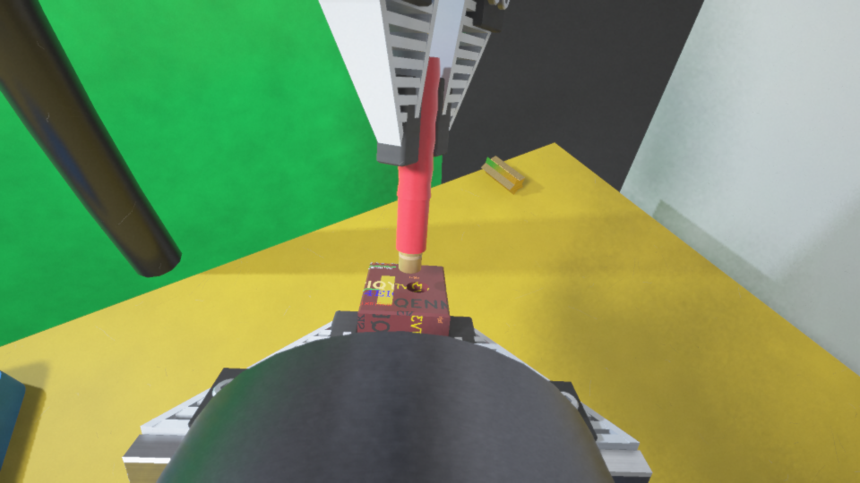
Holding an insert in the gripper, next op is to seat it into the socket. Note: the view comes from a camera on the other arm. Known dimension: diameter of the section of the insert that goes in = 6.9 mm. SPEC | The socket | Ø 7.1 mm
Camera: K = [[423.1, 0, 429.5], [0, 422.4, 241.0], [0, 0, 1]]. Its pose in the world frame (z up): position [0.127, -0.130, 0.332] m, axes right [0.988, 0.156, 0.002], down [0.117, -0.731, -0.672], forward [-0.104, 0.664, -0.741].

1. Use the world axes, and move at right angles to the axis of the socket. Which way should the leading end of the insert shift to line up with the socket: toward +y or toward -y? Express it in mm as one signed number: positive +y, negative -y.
-1
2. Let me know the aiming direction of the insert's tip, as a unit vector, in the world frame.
[0.00, -0.44, -0.90]
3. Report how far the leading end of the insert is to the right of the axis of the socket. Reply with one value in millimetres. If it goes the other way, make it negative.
-3
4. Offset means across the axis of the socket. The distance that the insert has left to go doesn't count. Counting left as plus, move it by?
-3 mm
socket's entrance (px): (417, 287)
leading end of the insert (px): (409, 268)
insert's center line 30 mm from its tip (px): (415, 171)
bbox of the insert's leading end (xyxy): [398, 264, 420, 273]
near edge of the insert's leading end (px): (409, 273)
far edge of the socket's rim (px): (417, 281)
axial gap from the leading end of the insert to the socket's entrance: 5 mm
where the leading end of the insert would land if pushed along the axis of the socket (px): (408, 284)
